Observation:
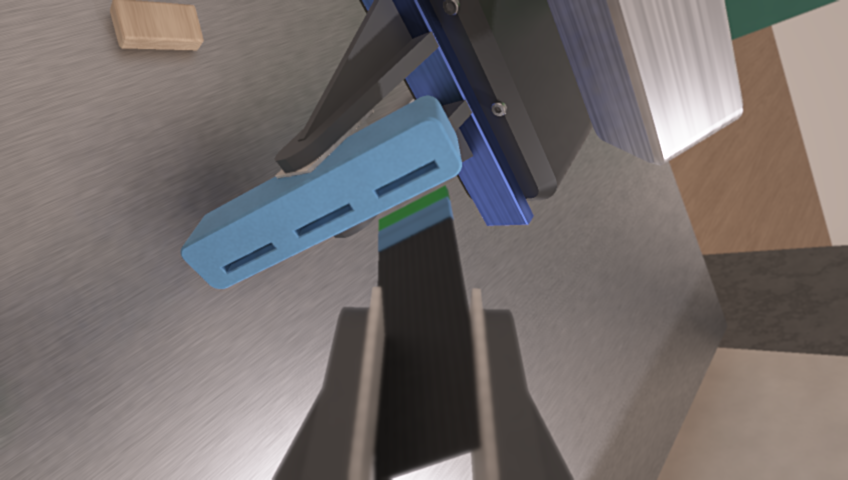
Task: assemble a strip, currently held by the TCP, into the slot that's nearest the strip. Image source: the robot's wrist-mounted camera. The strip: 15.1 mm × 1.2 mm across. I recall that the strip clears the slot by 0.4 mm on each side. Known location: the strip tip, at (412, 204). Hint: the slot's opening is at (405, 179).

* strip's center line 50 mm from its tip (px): (430, 449)
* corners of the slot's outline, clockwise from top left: (373, 191), (434, 160), (438, 167), (378, 197)
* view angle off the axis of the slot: 26 degrees
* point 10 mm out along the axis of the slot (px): (404, 200)
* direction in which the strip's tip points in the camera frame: [-0.06, -0.62, 0.79]
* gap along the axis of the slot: 18 mm
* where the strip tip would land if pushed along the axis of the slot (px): (413, 165)
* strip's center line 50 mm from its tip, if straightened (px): (409, 428)

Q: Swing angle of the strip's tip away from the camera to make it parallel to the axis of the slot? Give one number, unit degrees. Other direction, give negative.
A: +5

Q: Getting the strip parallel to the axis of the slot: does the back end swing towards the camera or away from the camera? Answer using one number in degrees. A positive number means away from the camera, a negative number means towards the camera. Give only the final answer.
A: -5

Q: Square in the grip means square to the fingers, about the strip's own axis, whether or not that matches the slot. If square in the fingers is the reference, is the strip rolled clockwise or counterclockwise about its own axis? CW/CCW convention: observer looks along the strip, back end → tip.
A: counterclockwise

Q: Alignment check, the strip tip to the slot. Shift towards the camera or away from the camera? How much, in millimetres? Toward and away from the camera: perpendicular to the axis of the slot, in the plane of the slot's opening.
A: away, 4 mm

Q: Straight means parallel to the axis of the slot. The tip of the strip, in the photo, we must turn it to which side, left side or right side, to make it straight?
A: right

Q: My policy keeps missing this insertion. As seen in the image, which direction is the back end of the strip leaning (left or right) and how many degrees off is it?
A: Right, 3 degrees

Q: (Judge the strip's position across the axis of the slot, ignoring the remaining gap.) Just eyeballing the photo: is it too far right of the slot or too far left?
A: It's too far right.

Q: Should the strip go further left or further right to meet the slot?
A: left
